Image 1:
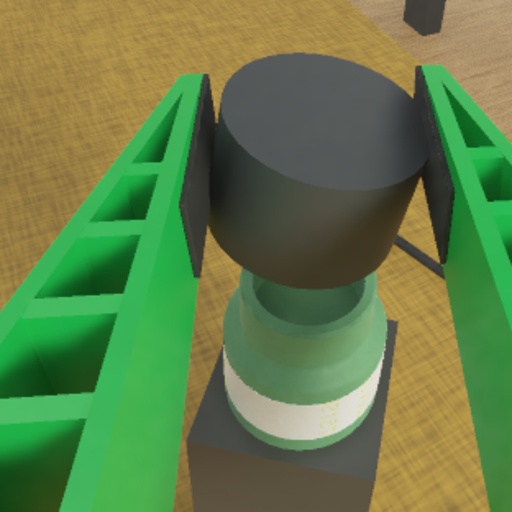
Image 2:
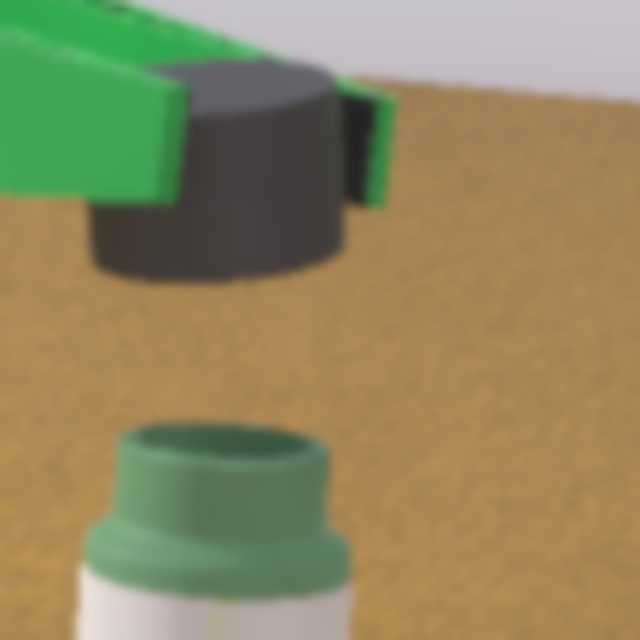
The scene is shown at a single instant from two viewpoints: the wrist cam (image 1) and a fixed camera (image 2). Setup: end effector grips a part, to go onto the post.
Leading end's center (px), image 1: (302, 212)
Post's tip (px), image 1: (309, 278)
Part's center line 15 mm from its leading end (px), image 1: (321, 143)
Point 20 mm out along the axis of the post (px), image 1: (314, 200)
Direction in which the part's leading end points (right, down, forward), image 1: [-0.24, 0.78, 0.58]
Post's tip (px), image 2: (225, 441)
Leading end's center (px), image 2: (219, 252)
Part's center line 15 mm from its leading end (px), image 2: (211, 132)
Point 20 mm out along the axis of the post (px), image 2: (234, 277)
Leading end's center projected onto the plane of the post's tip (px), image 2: (209, 432)
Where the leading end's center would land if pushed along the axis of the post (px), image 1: (296, 299)
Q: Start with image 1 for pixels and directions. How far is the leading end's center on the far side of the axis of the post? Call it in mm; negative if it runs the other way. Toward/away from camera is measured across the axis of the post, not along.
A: -5.1
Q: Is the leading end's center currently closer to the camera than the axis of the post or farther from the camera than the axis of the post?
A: Closer
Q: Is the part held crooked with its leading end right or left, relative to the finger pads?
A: Left
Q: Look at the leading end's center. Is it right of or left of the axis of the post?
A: Left
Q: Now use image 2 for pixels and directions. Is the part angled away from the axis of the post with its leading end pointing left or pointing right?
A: Right
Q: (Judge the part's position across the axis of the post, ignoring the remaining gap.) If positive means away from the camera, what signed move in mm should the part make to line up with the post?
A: -5.1 mm
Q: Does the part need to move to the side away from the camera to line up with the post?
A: No
